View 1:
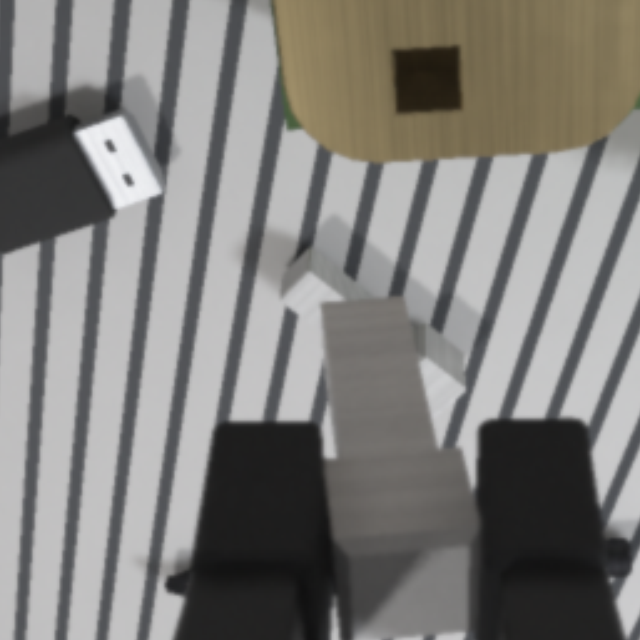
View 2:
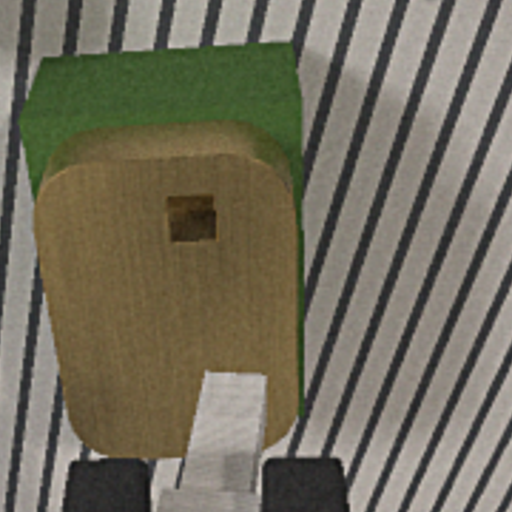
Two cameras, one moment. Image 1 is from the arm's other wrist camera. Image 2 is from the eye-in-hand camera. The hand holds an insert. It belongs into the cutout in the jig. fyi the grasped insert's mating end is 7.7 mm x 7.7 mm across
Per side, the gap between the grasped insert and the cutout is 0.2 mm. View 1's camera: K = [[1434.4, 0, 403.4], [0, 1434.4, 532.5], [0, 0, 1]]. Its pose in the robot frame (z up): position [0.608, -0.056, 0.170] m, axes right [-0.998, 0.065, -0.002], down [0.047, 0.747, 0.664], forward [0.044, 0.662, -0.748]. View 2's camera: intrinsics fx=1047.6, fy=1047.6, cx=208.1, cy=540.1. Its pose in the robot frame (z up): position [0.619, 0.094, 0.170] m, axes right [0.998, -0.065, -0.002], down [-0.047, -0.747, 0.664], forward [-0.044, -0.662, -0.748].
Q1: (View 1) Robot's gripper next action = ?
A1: Swing the insert's back end 7° left, pivoting on its leading end. Turn it 3° counterclockwise, as seen from its back end. Shift the insert 6.4 mm right and 0.6 mm toward the camera. Then guide it straight in.
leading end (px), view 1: [363, 332]
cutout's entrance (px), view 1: [426, 81]
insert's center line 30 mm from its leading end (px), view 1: [400, 543]
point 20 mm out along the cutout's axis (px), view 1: [428, 158]
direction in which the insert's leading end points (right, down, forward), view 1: [-0.12, -0.65, 0.75]
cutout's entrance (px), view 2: [191, 219]
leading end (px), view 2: [236, 397]
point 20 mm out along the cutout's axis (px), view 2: [189, 276]
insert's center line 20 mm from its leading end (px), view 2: [218, 497]
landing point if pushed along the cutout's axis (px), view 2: [230, 216]
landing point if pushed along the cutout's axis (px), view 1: [373, 85]
